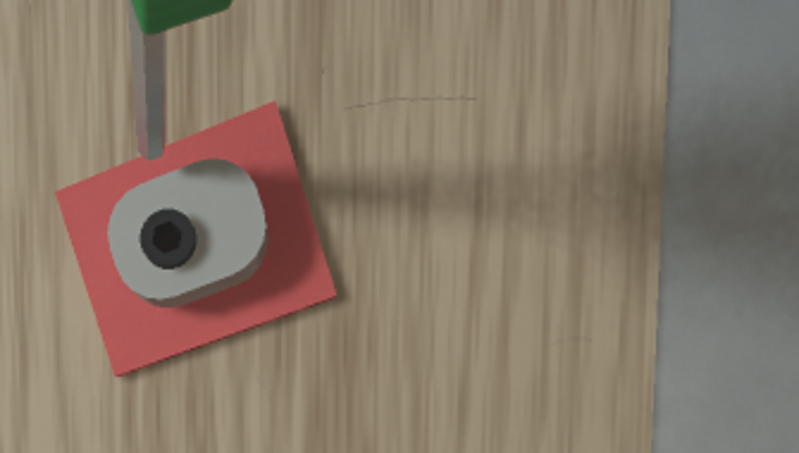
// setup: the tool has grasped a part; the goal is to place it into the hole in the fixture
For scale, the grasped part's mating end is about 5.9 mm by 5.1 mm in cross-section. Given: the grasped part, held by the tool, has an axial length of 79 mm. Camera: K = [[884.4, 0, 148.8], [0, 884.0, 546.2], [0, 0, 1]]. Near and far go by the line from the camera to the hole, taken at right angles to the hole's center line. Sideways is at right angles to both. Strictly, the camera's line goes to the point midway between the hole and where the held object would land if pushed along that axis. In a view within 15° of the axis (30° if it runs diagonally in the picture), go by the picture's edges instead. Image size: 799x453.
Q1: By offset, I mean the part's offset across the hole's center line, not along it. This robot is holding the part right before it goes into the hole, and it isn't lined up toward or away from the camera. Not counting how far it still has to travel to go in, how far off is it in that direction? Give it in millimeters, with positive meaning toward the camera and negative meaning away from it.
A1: -16 mm

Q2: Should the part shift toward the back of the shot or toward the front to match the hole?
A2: Toward the front

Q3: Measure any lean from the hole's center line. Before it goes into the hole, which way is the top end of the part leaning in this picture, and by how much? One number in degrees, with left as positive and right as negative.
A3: -11°
